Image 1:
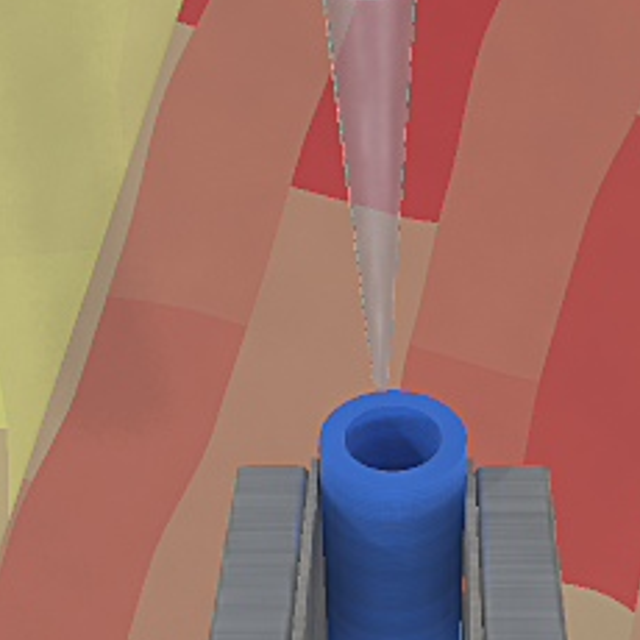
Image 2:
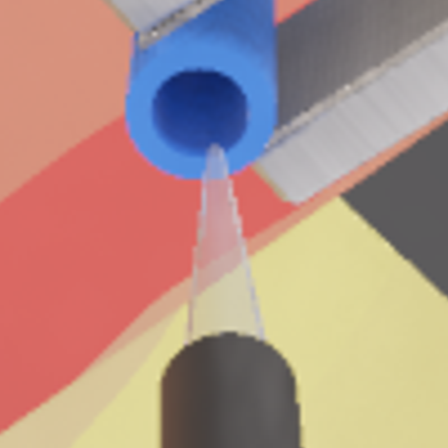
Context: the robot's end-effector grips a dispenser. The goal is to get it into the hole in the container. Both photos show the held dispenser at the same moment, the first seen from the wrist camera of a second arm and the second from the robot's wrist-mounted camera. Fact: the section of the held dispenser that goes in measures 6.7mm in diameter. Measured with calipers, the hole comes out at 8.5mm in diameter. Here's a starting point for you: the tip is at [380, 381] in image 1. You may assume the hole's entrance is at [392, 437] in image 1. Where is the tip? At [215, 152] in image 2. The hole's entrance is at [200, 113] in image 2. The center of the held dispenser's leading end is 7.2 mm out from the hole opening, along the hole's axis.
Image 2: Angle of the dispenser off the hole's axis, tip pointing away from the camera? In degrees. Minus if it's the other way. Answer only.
1
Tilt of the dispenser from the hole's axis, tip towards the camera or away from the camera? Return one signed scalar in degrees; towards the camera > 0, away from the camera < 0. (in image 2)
-1
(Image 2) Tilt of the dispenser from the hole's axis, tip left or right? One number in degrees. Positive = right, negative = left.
-2
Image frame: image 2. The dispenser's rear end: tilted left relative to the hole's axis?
no
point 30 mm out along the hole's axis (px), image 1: [391, 138]
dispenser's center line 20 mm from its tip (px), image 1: [374, 183]
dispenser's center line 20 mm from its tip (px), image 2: [221, 265]
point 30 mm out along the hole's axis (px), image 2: [190, 286]
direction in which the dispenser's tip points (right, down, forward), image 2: [-0.07, -0.48, 0.87]
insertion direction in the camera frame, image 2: [-0.03, -0.50, 0.87]
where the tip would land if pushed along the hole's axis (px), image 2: [217, 114]
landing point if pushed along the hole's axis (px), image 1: [381, 445]
